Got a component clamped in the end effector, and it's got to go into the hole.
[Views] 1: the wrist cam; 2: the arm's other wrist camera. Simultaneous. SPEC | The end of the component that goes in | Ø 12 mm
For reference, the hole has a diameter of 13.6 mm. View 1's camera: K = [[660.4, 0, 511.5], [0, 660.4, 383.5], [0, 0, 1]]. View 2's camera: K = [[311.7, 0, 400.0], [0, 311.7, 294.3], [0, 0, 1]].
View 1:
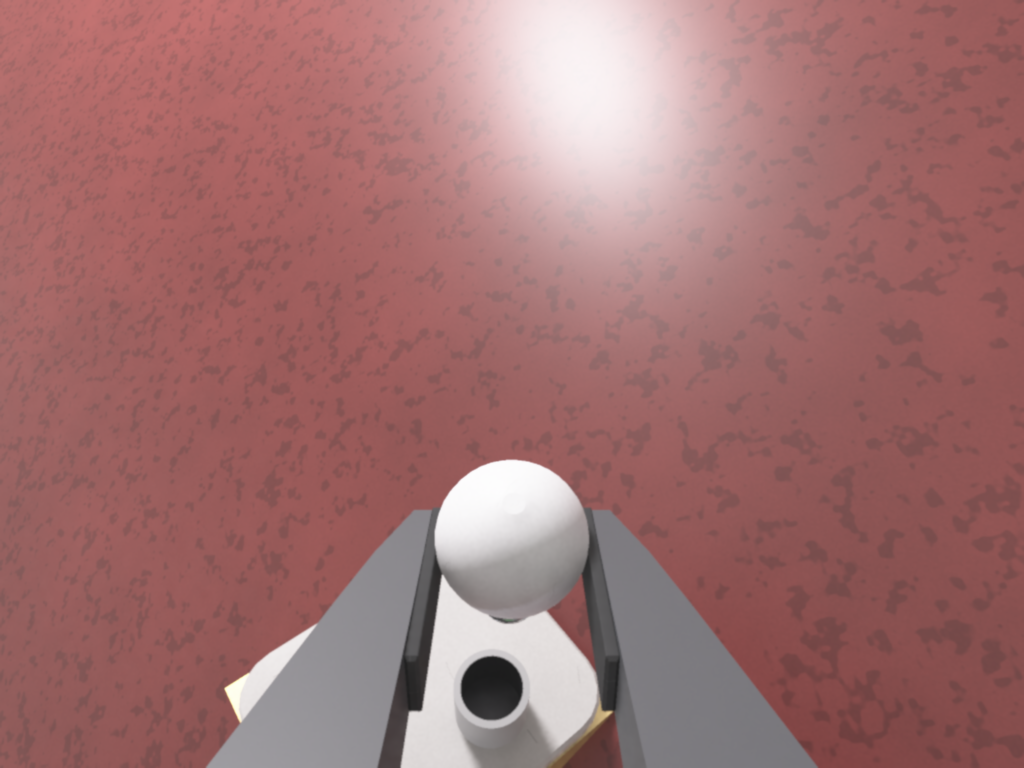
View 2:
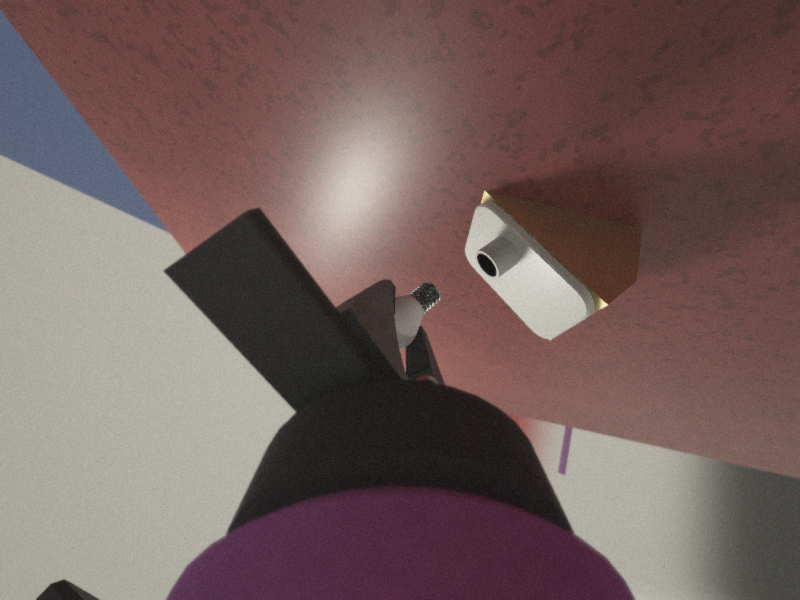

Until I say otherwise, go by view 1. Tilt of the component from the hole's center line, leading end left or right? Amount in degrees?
0°
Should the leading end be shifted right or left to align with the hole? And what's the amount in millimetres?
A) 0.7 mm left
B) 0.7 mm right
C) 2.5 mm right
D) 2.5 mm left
D
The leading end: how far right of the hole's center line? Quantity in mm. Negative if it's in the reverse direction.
2.5
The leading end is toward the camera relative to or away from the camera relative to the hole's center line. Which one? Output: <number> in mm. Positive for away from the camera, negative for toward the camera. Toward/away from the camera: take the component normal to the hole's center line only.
7.2
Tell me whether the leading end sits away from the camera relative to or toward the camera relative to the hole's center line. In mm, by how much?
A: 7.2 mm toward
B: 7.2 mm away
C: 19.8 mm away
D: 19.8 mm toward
B
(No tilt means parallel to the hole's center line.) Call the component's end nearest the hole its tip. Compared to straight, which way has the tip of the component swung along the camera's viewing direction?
Away from the camera
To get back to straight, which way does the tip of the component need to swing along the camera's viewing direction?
Toward the camera
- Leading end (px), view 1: (509, 594)
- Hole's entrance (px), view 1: (491, 687)
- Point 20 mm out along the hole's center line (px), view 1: (493, 647)
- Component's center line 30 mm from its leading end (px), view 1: (512, 528)
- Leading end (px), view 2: (432, 290)
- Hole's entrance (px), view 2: (486, 265)
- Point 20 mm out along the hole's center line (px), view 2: (454, 288)
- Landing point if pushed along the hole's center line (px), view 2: (476, 259)
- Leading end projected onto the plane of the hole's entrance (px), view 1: (505, 654)
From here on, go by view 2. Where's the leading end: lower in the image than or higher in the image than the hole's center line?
Higher
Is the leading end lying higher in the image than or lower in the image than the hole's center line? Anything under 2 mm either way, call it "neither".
Higher
